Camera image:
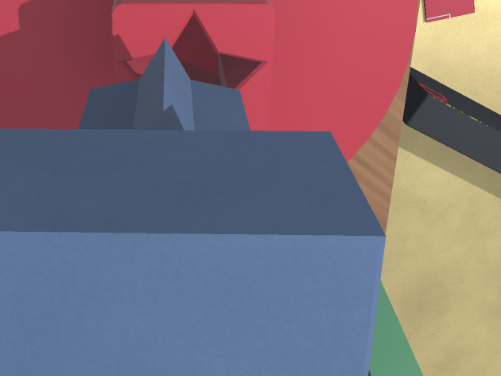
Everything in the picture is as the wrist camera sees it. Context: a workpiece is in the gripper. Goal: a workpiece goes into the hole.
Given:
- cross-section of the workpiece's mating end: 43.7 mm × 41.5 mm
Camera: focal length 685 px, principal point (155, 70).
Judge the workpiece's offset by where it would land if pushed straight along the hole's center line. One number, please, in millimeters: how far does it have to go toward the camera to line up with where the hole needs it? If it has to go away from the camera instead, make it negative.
-0.8 mm
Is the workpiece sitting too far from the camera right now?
No
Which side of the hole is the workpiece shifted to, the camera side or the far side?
The camera side, 0.8 mm.
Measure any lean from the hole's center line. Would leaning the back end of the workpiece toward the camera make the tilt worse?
Yes
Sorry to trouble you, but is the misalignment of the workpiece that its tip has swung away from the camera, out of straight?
Yes
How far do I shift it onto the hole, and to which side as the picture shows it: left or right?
8.9 mm to the right
